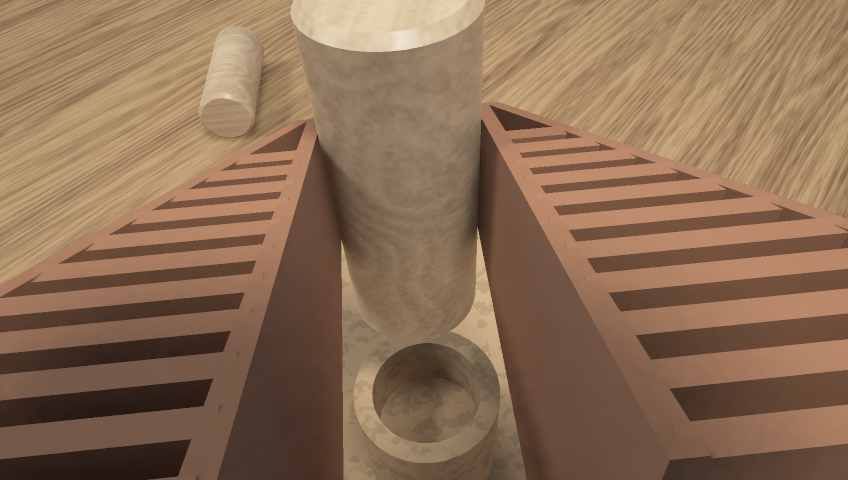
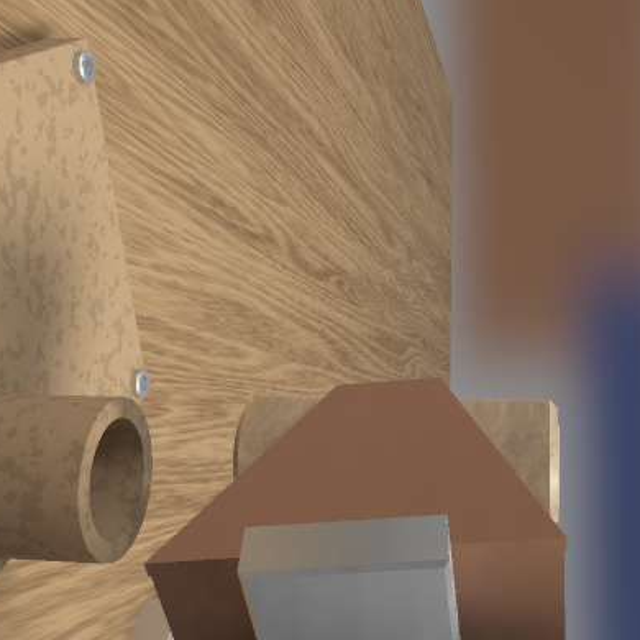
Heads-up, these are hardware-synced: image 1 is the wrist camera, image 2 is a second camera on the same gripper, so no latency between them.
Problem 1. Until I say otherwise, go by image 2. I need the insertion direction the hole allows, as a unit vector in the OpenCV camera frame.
[-0.98, 0.01, 0.18]
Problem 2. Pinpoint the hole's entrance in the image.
(118, 478)
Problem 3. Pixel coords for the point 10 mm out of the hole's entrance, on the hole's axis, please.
(174, 480)
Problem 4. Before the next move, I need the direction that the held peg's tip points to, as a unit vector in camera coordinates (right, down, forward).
[-0.98, 0.01, 0.19]
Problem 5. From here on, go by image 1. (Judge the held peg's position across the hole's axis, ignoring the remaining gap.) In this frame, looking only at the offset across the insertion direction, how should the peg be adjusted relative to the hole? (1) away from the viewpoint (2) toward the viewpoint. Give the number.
2
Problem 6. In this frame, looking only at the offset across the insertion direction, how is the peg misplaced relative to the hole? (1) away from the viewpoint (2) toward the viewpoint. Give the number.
1
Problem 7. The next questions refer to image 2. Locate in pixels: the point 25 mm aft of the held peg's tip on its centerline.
(396, 458)
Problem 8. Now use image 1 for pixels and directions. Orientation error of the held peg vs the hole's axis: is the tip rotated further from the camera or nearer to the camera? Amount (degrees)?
0°
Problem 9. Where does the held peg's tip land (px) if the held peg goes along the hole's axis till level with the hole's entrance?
(421, 360)
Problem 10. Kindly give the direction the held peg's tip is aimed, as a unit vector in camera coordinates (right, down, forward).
[0.05, 0.67, 0.74]
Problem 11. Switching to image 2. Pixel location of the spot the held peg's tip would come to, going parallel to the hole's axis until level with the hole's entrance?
(131, 450)
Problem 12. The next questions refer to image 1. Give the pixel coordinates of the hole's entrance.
(426, 389)
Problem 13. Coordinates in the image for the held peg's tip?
(415, 293)
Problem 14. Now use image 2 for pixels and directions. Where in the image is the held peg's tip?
(250, 453)
